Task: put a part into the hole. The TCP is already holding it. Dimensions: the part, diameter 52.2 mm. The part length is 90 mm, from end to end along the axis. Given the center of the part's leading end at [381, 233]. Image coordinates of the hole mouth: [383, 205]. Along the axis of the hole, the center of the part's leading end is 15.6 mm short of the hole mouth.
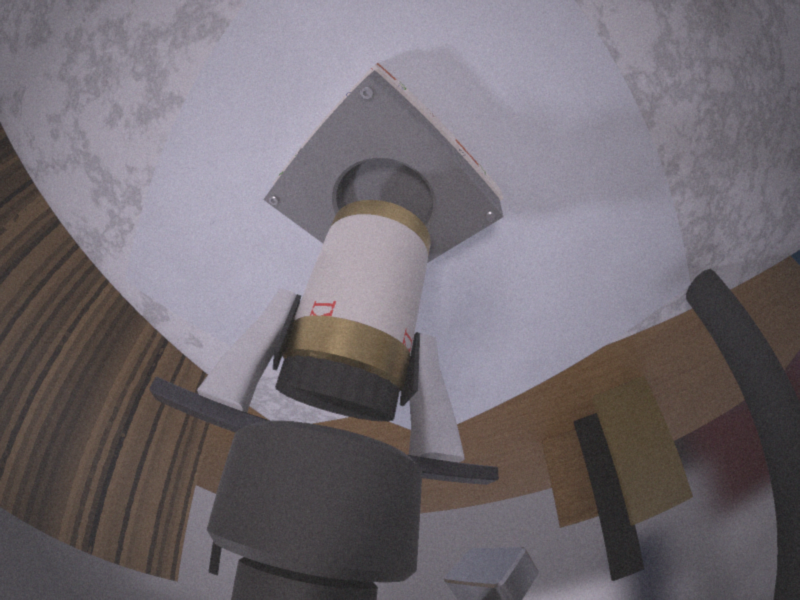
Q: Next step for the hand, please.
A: Swing the part's back end 11° towards the camera, pivoting on its leading end. Shift the part 3.2 mm left and 6.9 mm towards the camera. Then slide it straight in.
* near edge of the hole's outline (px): [394, 163]
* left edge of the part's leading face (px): [338, 221]
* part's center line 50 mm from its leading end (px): [357, 318]
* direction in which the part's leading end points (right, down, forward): [0.19, -0.86, 0.48]
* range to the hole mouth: 17.8 cm
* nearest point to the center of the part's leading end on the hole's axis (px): [378, 222]
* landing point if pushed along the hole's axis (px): [386, 216]
